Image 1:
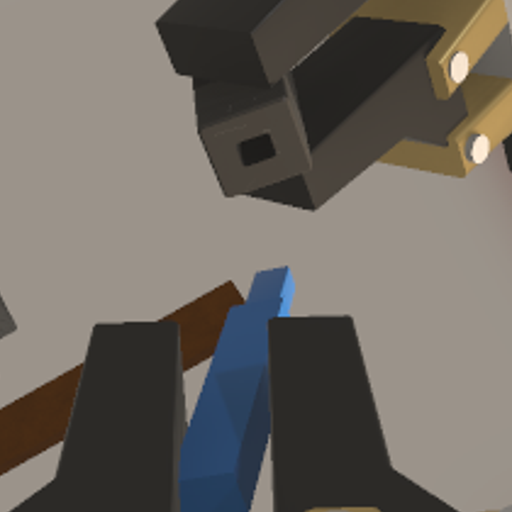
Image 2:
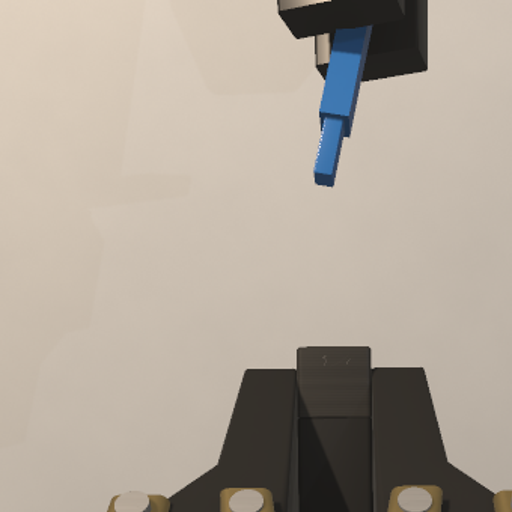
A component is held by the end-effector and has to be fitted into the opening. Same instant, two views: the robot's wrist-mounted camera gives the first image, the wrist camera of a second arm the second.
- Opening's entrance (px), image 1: (256, 150)
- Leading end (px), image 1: (275, 280)
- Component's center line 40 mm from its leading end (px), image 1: (218, 467)
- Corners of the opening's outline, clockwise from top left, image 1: (234, 144), (268, 132), (277, 155), (243, 167)
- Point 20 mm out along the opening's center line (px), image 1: (269, 228)
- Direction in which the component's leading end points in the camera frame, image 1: [0.15, -0.57, 0.81]
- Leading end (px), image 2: (323, 179)
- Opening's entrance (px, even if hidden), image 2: (334, 350)
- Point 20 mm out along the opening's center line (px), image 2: (333, 232)
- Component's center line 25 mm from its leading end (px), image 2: (350, 49)
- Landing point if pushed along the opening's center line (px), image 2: (325, 351)
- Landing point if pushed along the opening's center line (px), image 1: (256, 160)
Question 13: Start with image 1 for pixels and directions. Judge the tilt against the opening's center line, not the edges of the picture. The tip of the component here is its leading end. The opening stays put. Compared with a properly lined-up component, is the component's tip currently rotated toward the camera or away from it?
The tip is rotated 9° away from the camera.
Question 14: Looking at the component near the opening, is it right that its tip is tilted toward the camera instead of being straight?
No
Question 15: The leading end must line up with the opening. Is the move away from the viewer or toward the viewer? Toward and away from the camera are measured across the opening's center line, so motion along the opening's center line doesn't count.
Toward
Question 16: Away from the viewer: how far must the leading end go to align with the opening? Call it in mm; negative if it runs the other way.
-1.6
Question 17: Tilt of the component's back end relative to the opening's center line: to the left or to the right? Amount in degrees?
Left, 12 degrees
